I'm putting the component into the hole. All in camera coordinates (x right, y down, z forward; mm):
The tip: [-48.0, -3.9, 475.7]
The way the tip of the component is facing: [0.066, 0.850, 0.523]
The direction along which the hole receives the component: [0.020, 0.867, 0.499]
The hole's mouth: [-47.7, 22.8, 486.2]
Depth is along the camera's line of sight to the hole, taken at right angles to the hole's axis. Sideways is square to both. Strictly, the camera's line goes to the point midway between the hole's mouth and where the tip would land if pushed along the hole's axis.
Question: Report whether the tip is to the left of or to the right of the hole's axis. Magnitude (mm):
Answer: 0.8 mm right
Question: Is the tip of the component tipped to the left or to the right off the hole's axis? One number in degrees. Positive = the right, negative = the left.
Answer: 3
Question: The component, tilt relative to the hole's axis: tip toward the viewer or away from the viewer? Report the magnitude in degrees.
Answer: 1° away
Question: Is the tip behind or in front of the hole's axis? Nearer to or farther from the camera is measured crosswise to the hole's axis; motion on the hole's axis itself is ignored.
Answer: Behind
